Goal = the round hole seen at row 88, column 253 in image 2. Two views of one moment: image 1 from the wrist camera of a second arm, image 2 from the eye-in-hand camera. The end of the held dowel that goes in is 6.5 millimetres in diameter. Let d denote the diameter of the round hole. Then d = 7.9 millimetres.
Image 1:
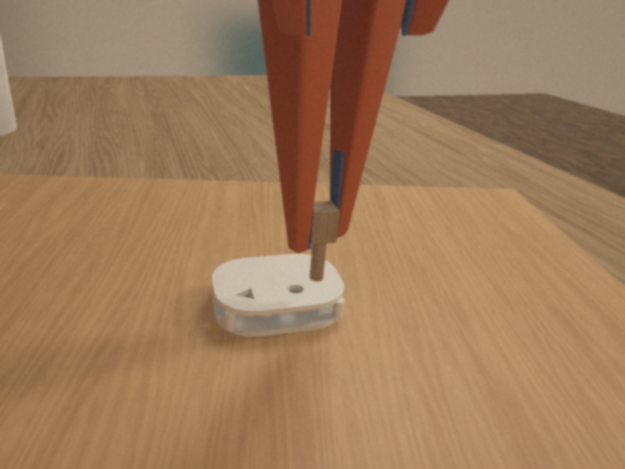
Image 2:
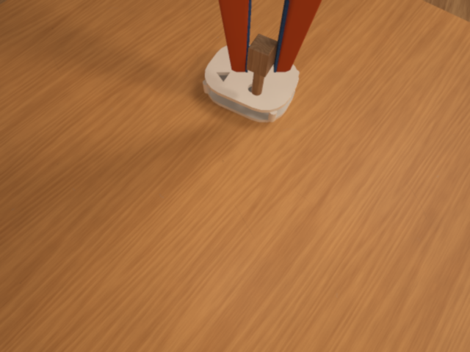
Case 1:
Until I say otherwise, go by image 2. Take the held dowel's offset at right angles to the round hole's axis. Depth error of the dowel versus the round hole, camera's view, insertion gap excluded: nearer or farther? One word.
nearer
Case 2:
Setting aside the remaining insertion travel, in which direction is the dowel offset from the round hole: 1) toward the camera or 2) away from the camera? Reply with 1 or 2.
1
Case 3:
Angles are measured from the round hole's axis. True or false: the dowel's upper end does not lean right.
false
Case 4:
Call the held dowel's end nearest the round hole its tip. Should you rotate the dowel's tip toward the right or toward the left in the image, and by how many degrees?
Toward the right, 1.6°
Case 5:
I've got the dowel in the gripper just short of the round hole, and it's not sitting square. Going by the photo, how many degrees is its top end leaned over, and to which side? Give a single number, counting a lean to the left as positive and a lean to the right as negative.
-1.6°
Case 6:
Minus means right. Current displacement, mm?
-2.1 mm
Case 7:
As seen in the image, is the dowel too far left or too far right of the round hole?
Too far right
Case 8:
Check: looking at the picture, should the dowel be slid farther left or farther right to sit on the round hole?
Farther left
